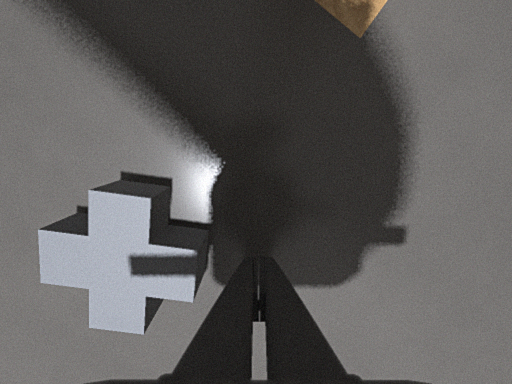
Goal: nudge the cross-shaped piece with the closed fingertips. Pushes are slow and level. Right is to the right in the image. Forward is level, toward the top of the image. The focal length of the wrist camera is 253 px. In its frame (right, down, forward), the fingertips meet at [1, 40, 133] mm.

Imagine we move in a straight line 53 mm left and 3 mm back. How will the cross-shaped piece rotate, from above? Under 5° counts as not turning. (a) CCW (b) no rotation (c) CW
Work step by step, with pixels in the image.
The push goes from [258, 268] to [157, 273].
In the image, it goes mostly left.
The center of mass is at [131, 254].
The push's line passes below the center of mass.
Pushing left, below the center of mass, turns it clockwise.
Answer: c
